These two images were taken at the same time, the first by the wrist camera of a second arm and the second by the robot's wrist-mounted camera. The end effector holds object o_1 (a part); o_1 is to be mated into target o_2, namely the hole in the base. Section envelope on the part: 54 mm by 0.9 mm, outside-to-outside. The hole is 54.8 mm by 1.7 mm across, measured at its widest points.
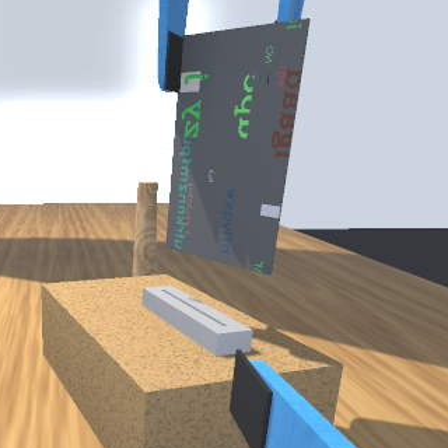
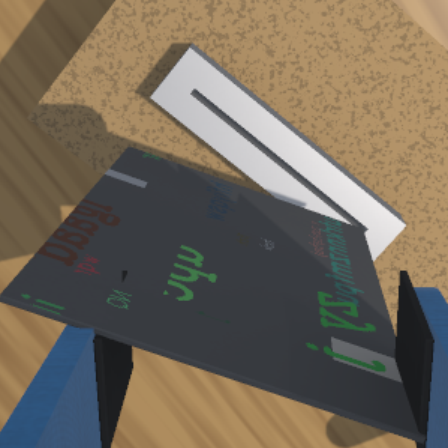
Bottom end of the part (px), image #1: [213, 260]
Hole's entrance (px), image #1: [190, 306]
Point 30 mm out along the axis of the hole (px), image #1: [195, 237]
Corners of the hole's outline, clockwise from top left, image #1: [161, 290], [165, 290], [226, 325], [222, 325]
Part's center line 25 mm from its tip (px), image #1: [220, 199]
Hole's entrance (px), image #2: [281, 163]
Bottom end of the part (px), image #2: [246, 189]
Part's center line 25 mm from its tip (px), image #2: [241, 222]
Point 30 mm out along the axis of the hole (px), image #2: [286, 199]
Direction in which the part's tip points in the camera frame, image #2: [0.02, -0.28, 0.96]
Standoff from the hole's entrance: 2.14 cm
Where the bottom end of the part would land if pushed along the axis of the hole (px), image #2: [247, 164]
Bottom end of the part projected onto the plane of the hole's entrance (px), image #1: [209, 309]

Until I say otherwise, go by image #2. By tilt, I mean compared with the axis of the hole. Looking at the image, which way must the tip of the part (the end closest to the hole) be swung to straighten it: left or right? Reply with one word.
left

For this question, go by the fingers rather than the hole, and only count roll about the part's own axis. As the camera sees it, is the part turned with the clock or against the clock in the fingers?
with

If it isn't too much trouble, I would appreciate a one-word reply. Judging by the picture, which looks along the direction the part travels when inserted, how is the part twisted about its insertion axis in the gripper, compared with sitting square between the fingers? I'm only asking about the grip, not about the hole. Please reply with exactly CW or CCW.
CW

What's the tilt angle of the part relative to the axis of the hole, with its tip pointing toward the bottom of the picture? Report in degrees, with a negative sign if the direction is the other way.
2

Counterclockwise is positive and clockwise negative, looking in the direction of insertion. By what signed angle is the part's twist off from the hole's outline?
+20°
